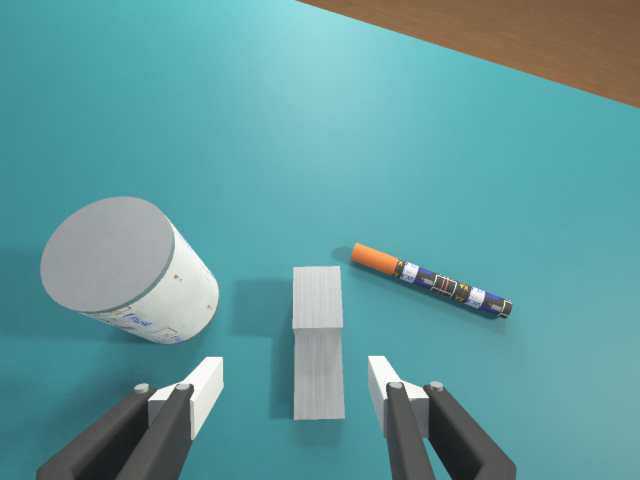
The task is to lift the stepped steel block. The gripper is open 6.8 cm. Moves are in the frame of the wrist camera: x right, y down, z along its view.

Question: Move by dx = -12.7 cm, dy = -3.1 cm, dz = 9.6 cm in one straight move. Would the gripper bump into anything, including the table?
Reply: Yes.

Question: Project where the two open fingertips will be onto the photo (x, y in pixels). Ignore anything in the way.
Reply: (91, 280) and (181, 280)

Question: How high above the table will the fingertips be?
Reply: 4.8 cm
